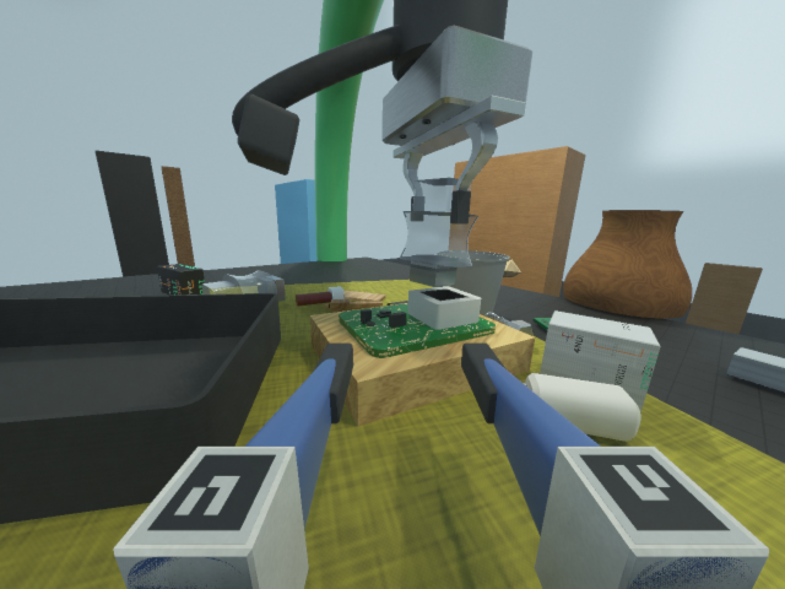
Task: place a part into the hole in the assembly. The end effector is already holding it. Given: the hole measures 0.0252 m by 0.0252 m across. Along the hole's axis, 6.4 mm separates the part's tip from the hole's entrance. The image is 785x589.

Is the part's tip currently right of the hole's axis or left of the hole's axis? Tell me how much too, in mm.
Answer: 8.8 mm left

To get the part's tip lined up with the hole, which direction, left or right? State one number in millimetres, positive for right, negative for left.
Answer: 8.8

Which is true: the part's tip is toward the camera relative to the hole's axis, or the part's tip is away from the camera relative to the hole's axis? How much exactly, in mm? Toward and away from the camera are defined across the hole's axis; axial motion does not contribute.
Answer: Hard to tell from this view: somewhere between 5.0 mm toward and 9.0 mm away. A closer look or another angle would help.

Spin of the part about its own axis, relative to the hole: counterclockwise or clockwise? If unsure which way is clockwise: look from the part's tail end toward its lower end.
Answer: counterclockwise

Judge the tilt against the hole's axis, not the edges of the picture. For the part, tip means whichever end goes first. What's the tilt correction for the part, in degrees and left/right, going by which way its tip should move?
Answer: 2.3° right

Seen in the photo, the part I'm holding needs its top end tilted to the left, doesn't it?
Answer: Yes

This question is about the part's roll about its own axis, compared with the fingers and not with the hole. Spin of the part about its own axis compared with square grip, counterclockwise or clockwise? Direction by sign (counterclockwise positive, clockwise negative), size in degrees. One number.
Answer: 22.7

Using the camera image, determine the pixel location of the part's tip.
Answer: (431, 282)

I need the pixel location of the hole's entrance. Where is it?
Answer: (443, 294)

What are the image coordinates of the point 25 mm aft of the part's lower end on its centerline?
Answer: (435, 247)

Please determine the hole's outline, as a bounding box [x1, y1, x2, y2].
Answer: [418, 288, 469, 301]

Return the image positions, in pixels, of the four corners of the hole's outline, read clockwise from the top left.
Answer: (418, 291), (446, 288), (469, 297), (440, 301)

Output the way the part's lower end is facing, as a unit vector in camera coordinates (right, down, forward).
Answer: [-0.08, 0.97, 0.23]

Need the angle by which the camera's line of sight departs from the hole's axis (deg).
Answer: 75.4

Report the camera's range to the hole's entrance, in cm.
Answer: 20.4 cm

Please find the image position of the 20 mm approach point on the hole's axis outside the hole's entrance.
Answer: (445, 266)

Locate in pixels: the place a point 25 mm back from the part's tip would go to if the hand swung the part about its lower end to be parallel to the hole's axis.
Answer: (434, 247)

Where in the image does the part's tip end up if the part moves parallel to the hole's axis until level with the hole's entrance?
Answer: (431, 291)
